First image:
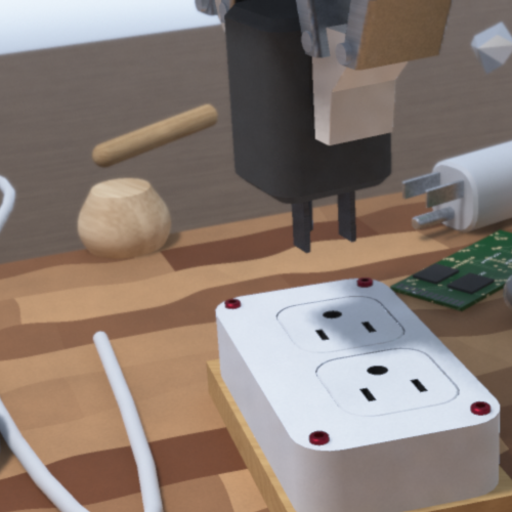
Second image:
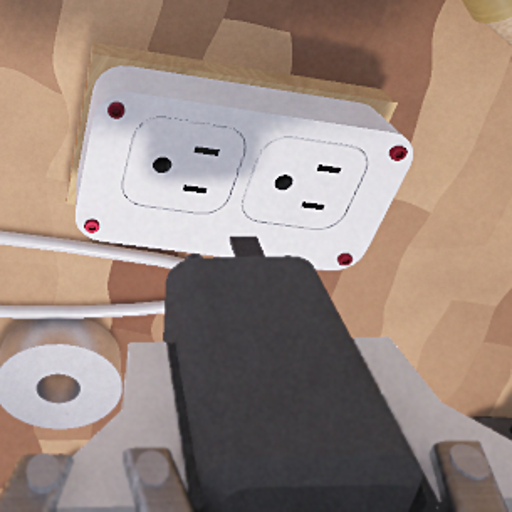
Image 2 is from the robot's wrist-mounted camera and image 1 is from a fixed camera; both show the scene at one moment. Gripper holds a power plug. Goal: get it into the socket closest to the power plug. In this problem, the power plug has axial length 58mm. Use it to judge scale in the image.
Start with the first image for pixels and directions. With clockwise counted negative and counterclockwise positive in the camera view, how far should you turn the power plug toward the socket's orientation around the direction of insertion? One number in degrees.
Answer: -11°
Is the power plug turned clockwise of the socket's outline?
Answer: No.
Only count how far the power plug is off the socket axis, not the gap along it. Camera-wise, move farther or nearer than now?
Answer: Farther
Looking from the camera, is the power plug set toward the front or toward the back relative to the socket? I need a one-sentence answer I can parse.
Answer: It is set toward the front.
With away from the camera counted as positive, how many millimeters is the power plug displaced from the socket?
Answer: -8 mm
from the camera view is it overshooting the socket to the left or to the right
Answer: to the left
